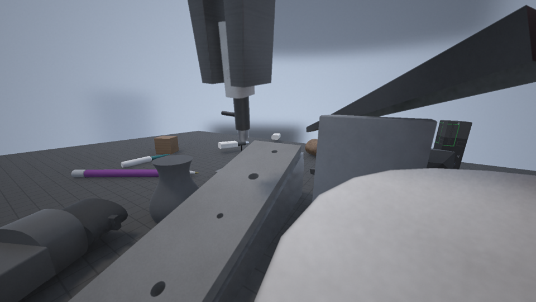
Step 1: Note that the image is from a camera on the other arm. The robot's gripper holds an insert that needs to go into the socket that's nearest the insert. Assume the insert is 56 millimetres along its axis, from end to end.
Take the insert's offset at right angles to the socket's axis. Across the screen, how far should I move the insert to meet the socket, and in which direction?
2.2 mm to the right
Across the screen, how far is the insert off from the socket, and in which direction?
2.2 mm to the left
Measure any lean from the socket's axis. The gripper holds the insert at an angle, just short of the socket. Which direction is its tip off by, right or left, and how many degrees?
Left, 6 degrees
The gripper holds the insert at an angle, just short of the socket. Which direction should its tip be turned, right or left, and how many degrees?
Right, 6 degrees
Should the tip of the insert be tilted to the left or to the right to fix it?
The tip should be tilted to the right.
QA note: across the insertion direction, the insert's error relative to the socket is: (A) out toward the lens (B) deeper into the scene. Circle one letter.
A
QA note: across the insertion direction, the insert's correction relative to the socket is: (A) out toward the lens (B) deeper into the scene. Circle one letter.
B
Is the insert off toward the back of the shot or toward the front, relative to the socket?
Toward the front
